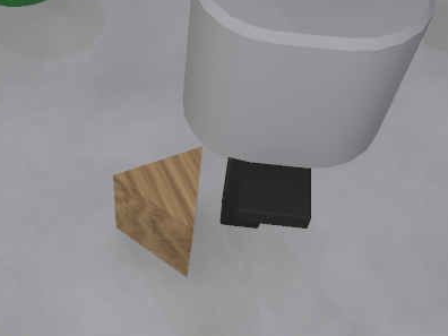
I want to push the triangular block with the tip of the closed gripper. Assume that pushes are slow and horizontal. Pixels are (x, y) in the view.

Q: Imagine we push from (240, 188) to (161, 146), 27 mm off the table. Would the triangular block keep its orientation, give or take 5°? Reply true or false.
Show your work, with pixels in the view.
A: In the view, it goes mostly left.
The center of mass is at (167, 210). Projected to the push's height, it's at (168, 200).
The push's line passes above the center of mass.
Pushing left, above the center of mass, turns it counterclockwise.
Answer: false
